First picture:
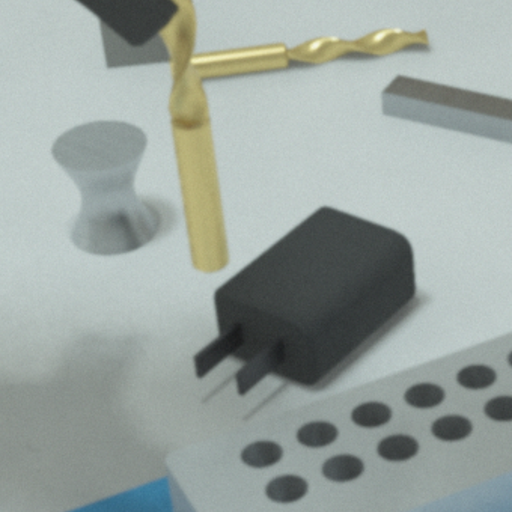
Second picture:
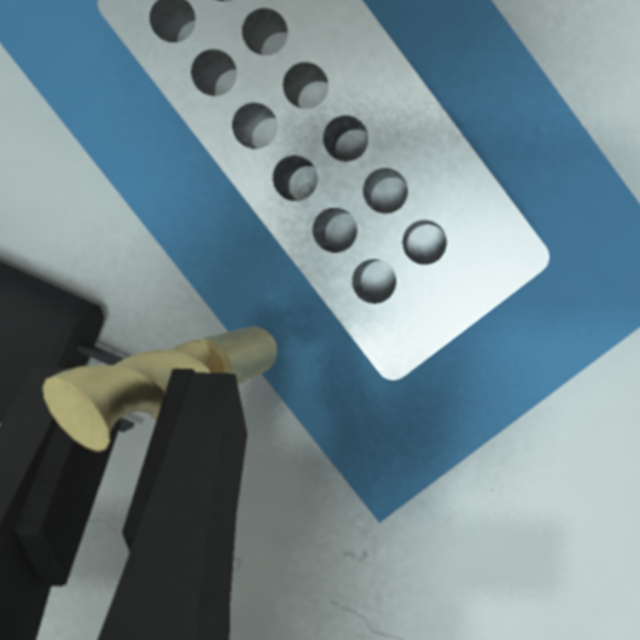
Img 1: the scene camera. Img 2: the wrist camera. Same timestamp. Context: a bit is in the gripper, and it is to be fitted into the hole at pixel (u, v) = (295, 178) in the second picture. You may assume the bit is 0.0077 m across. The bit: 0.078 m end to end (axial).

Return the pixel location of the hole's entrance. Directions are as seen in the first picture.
[371, 414]
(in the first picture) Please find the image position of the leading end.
[211, 264]
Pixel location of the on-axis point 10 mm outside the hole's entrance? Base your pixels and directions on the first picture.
[368, 377]
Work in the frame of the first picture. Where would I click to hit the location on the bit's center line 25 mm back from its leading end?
[196, 159]
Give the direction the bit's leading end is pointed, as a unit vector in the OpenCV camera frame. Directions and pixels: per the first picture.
[0.02, 0.78, 0.63]
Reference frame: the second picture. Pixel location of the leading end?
[254, 350]
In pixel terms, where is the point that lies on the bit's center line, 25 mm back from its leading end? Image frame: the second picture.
[218, 363]
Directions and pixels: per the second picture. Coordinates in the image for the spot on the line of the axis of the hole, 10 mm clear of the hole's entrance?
[286, 173]
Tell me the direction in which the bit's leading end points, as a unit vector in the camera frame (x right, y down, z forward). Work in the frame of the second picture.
[-0.01, -0.12, 0.99]
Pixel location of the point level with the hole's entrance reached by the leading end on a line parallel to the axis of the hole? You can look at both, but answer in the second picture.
[290, 337]
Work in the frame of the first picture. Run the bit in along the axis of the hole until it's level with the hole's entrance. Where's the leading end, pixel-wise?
[230, 399]
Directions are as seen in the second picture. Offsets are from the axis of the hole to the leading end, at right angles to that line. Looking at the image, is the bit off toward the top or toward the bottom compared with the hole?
It's off toward the bottom of the image.
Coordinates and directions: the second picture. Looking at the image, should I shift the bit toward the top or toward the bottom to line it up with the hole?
Shift it toward the top of the image.
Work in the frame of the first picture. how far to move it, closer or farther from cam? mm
closer, 10.7 mm
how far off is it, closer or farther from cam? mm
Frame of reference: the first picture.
farther, 10.7 mm
